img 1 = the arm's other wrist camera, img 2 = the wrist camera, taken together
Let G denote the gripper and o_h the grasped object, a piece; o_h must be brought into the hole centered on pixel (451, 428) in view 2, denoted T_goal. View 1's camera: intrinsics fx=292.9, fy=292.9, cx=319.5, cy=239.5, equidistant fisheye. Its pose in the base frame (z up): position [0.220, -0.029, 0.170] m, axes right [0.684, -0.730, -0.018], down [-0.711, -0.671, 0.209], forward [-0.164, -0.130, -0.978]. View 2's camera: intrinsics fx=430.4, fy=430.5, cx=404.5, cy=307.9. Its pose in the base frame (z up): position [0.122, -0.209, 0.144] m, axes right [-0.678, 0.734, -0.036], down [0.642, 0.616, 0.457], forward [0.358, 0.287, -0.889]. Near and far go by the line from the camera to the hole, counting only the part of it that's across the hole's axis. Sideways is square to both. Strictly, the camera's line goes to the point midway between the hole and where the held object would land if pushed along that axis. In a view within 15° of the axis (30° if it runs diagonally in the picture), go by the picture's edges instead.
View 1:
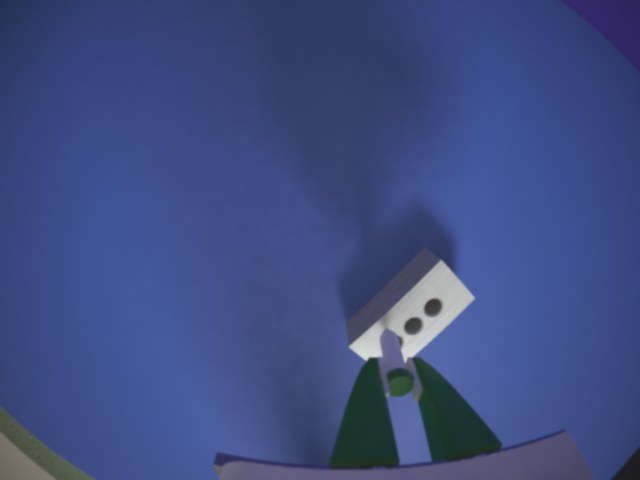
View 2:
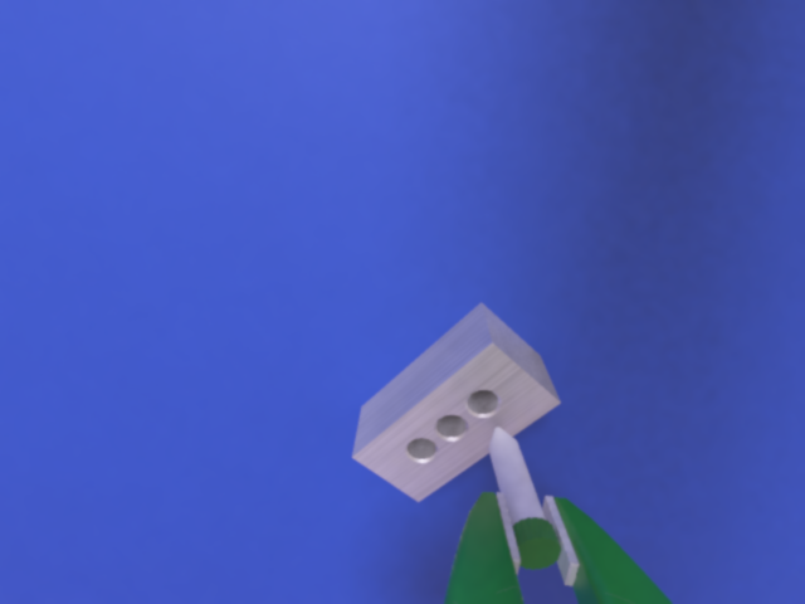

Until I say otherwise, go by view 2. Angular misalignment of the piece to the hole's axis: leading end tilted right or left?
Left

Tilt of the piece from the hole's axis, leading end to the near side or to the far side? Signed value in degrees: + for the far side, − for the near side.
2.1

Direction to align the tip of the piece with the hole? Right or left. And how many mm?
16.6 mm left
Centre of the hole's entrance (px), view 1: (413, 326)
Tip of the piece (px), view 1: (386, 329)
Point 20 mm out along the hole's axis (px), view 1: (423, 343)
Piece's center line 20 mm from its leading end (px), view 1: (391, 350)
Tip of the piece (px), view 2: (497, 429)
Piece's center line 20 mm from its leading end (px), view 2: (511, 471)
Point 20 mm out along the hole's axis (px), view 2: (455, 471)
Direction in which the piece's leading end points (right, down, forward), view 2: [-0.02, -0.41, 0.91]
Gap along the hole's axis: 1.3 mm
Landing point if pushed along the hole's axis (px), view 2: (497, 427)
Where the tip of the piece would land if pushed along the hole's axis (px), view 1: (386, 328)
